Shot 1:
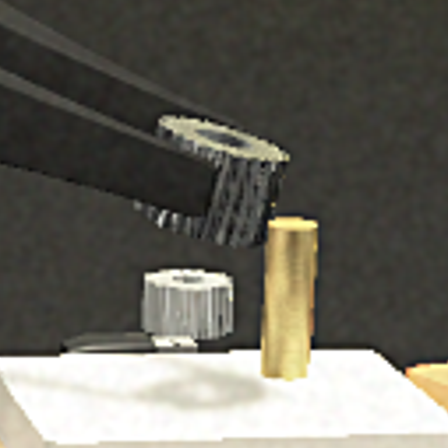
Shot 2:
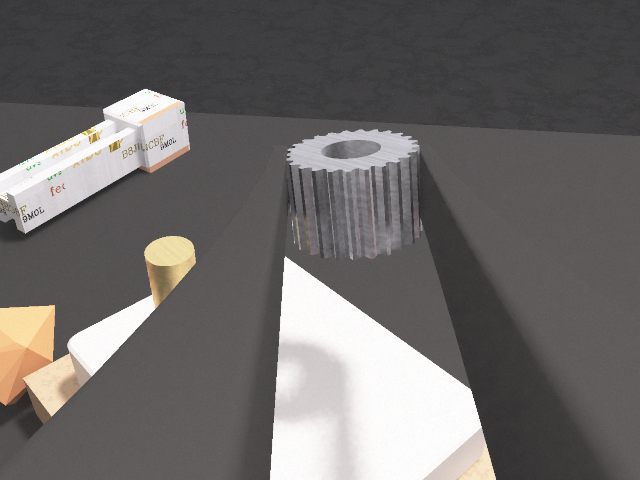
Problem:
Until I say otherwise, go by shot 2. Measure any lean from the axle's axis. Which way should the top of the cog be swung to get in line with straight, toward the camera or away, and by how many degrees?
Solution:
Toward the camera, 13.1°
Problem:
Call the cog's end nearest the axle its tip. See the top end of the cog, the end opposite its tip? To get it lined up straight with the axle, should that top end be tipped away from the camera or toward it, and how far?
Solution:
Toward the camera, 13.1 degrees.
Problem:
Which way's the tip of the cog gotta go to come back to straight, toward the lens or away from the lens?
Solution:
Away
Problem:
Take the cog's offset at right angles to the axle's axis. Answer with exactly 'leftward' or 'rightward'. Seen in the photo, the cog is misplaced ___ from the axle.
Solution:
rightward
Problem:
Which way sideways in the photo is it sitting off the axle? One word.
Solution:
right
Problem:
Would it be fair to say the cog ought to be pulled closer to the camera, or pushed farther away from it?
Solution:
pushed
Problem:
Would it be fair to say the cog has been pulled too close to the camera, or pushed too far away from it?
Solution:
pulled
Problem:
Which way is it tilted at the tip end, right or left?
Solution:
right
